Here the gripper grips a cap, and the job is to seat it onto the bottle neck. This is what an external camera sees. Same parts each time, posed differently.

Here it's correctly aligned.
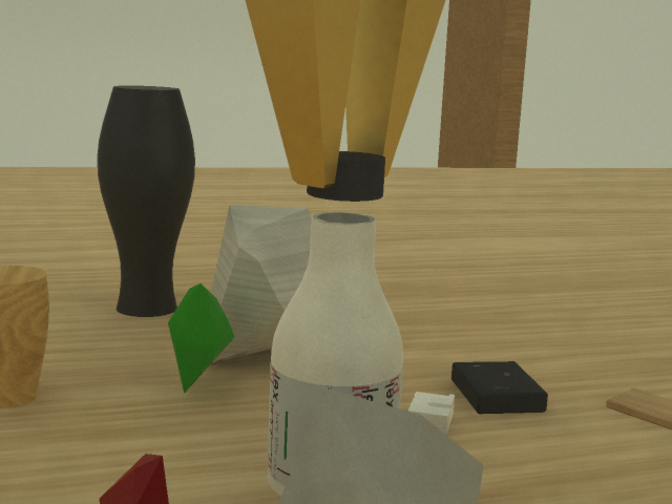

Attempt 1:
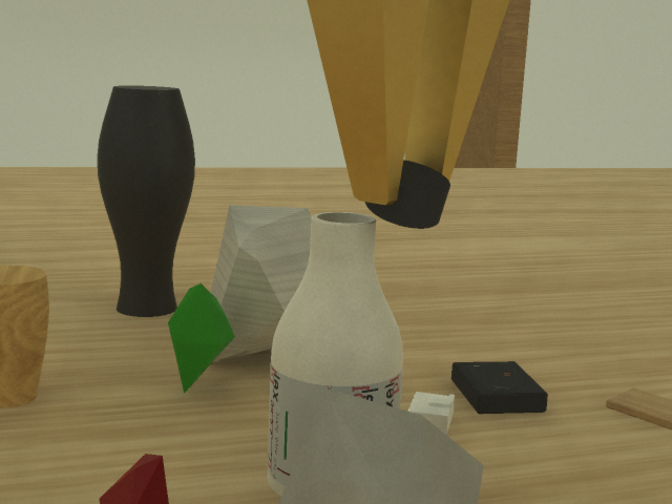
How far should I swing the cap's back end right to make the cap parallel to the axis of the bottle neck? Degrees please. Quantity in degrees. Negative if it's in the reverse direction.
-11
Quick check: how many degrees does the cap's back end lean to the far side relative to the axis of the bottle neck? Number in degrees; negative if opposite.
-13
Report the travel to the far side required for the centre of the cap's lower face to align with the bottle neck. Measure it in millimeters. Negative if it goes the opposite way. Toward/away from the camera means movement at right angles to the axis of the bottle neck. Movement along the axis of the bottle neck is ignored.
2.1
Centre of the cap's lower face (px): (402, 210)

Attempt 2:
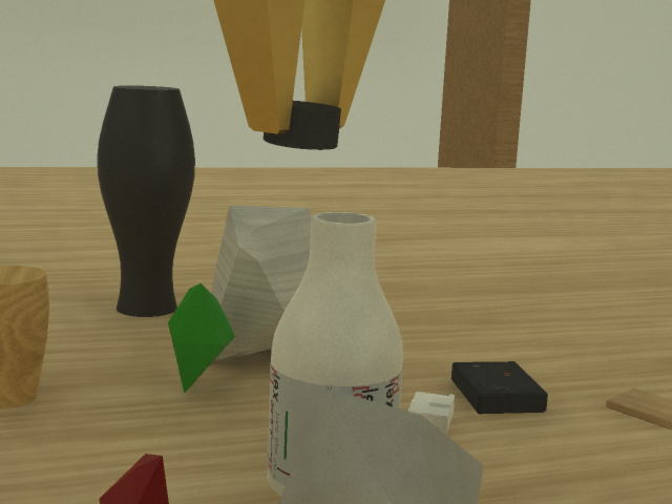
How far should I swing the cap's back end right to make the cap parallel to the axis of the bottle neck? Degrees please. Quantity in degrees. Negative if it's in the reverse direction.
-3
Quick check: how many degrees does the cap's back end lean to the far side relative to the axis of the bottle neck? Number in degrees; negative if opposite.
-2
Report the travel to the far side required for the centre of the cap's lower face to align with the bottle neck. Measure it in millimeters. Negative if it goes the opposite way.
-10.6
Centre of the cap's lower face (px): (300, 143)

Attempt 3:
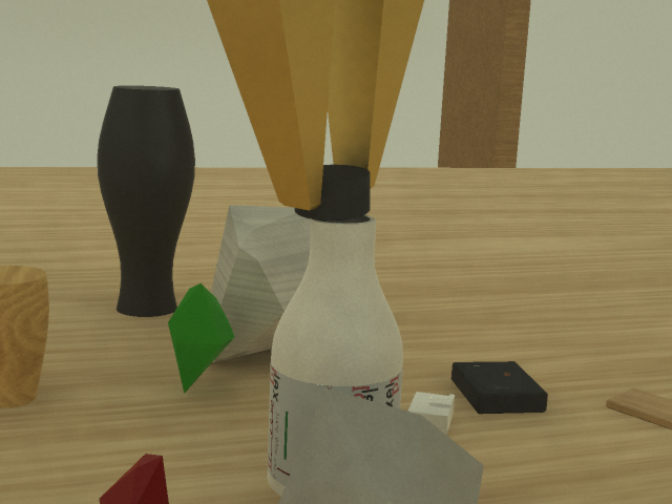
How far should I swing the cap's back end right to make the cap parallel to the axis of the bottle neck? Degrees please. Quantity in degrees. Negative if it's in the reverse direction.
3
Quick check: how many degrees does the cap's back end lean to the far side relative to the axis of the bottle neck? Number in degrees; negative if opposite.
-5
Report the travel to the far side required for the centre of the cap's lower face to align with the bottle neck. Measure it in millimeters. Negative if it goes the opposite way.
-2.7
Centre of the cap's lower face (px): (332, 210)

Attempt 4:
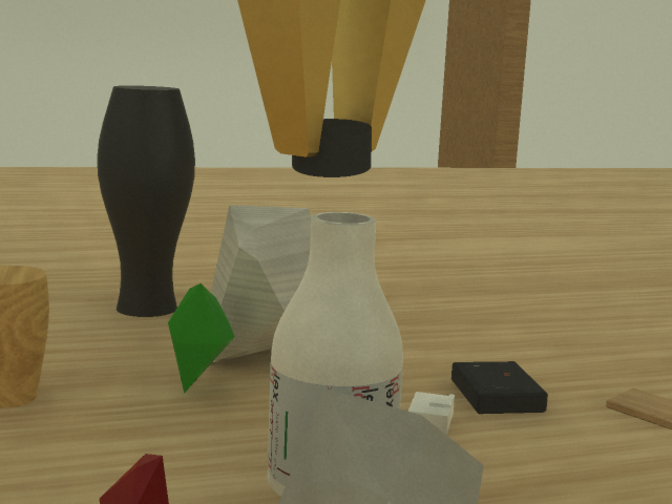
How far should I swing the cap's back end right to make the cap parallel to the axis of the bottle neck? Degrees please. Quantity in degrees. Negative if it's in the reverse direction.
2
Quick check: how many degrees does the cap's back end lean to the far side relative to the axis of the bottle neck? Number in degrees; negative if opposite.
-8
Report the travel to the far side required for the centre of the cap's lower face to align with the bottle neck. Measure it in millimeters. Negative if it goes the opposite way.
6.1
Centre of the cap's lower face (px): (331, 166)

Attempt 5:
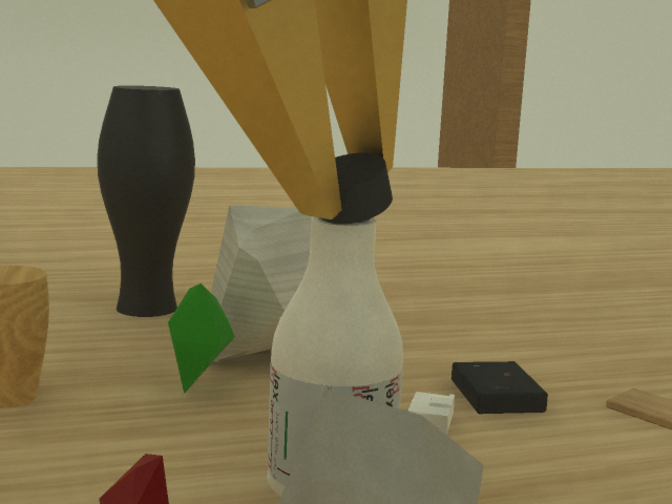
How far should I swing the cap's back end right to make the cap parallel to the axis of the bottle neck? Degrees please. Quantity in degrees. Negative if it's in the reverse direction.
14
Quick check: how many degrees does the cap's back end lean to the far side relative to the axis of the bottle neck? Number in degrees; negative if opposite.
-17
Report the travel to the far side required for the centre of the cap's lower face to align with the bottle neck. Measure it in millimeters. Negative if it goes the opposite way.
1.9
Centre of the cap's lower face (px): (354, 205)

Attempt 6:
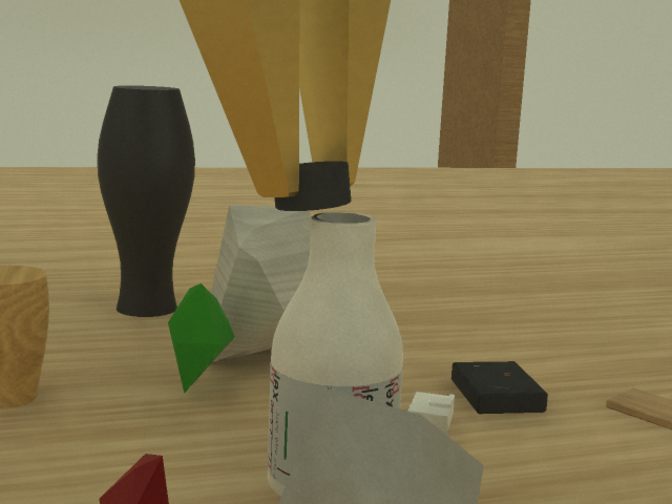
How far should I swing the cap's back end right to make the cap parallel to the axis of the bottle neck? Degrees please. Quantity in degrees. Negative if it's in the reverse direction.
8
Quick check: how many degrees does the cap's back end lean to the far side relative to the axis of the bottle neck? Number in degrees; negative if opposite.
2
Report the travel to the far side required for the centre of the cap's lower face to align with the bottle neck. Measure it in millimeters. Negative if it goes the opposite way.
-1.0
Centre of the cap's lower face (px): (313, 204)

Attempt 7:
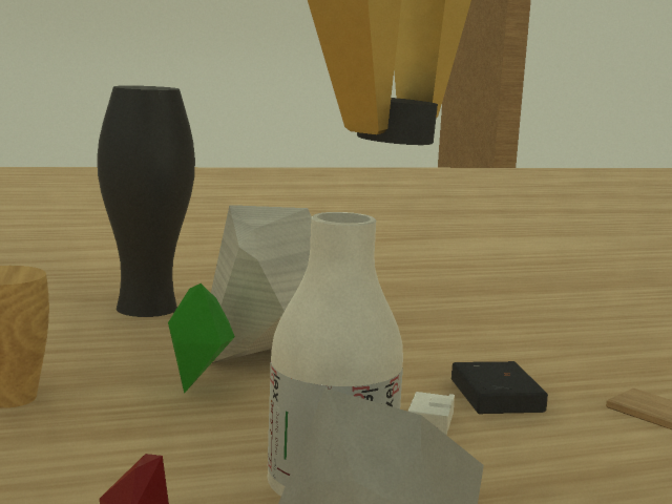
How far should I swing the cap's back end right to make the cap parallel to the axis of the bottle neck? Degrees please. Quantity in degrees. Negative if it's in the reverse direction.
-3
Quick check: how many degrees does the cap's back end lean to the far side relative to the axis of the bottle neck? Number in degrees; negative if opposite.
0
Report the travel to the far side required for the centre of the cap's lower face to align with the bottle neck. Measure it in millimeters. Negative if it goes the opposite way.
-3.3
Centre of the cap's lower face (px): (394, 139)
